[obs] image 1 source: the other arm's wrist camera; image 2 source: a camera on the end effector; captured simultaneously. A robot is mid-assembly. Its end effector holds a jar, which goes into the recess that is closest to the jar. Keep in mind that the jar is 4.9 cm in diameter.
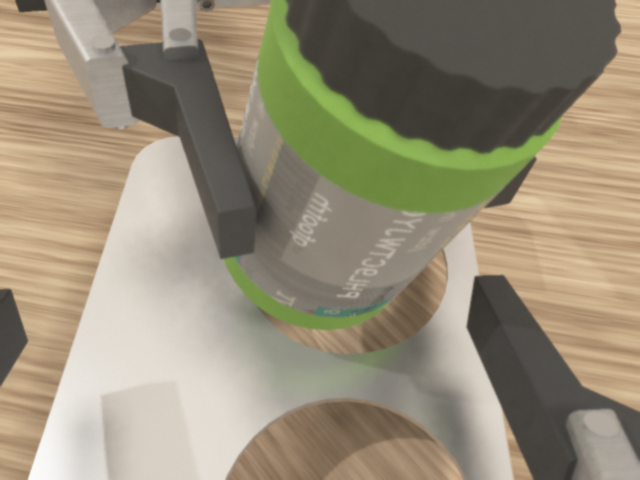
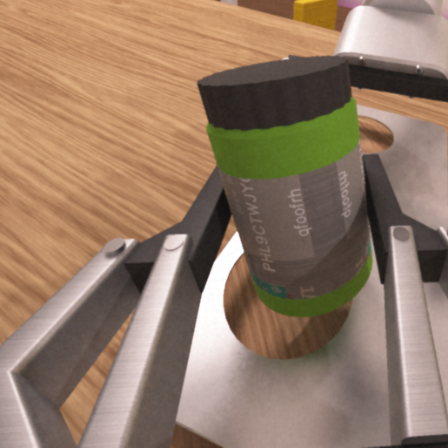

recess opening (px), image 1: (347, 262)
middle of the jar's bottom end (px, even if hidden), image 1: (314, 241)
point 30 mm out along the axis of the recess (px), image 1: (350, 189)
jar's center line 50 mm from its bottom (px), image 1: (385, 112)
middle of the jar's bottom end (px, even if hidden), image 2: (314, 265)
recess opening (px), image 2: (290, 283)
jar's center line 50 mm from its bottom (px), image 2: (292, 157)
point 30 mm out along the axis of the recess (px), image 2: (292, 240)
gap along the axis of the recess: 14.1 mm
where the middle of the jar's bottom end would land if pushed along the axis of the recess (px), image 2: (311, 283)
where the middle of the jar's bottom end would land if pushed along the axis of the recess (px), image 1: (315, 272)

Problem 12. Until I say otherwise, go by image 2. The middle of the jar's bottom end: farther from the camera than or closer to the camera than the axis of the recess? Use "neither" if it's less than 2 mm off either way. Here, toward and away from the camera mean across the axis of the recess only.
neither

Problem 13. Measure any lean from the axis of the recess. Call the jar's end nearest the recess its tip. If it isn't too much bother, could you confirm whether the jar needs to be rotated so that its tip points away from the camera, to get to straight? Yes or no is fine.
Yes

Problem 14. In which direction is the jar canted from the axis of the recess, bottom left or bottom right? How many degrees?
right, 13 degrees

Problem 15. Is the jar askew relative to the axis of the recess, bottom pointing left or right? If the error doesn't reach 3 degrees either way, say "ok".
right

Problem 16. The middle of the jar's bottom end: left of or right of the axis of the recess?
right
